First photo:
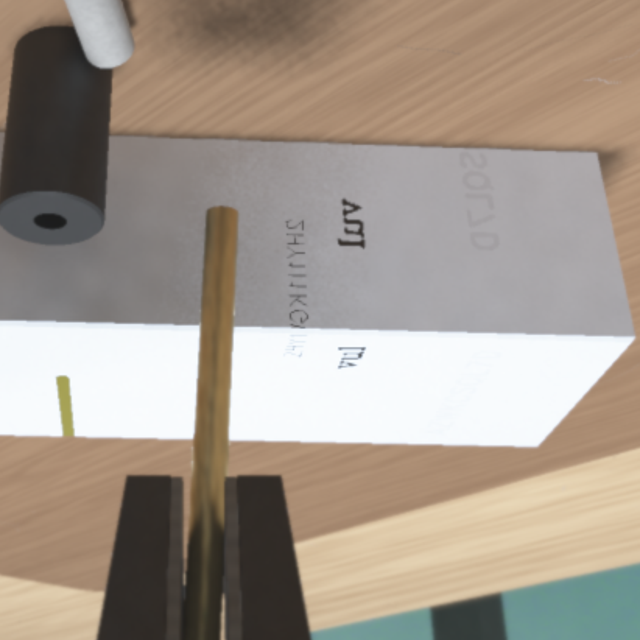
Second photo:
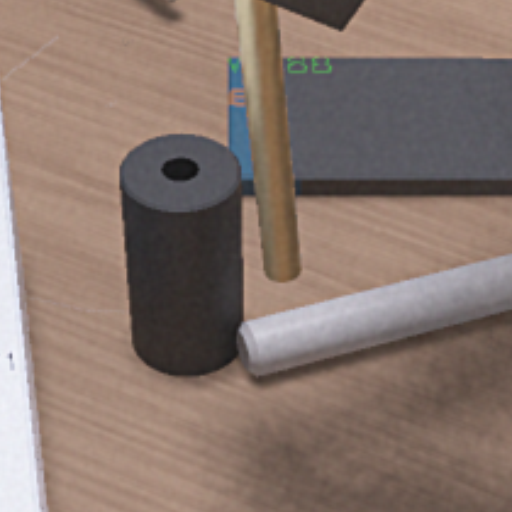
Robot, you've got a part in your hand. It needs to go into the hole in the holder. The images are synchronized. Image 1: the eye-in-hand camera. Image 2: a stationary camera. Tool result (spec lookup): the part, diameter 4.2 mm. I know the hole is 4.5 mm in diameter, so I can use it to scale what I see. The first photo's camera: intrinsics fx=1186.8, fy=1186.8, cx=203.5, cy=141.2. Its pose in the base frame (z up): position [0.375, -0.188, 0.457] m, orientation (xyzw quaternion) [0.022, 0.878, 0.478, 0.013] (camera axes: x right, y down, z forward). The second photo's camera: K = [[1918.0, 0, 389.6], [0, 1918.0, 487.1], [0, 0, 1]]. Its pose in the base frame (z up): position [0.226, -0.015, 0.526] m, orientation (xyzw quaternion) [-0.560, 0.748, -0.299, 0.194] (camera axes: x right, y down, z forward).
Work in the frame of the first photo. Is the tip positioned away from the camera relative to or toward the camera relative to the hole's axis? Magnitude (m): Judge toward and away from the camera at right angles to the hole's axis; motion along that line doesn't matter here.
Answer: 0.0089 m toward
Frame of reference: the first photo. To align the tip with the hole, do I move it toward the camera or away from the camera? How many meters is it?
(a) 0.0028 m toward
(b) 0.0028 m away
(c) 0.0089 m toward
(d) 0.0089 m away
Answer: d
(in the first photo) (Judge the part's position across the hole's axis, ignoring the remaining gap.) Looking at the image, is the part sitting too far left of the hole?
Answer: No
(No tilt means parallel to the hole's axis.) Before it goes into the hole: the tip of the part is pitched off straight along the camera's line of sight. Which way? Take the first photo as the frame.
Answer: Toward the lens
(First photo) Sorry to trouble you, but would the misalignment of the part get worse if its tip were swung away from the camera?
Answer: No
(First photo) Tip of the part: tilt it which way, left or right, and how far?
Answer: 2.6° to the left
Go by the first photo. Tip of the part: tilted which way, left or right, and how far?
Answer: 2.6° to the right
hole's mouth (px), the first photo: (50, 221)
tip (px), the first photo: (222, 213)
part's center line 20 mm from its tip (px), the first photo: (214, 365)
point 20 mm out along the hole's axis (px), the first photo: (38, 362)
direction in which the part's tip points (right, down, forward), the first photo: [0.05, -0.88, 0.48]
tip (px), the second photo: (282, 270)
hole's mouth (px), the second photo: (180, 169)
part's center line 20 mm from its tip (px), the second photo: (267, 120)
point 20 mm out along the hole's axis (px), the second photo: (173, 27)
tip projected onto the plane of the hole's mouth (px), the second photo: (282, 289)
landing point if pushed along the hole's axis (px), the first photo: (222, 193)
